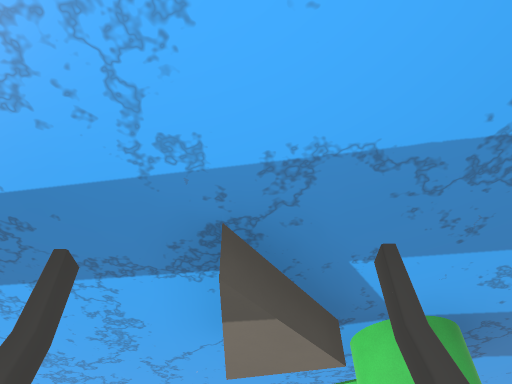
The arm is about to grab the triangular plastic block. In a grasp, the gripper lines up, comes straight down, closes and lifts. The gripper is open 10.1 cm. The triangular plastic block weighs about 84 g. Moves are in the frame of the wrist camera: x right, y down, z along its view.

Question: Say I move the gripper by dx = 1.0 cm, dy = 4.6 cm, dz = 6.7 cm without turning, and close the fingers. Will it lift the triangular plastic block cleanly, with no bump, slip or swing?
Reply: Yes.

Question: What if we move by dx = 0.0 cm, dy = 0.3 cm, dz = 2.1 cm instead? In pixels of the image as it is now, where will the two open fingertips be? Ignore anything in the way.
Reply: [100, 256] and [360, 252]

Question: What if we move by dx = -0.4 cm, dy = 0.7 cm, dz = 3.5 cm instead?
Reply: [104, 259] and [340, 255]
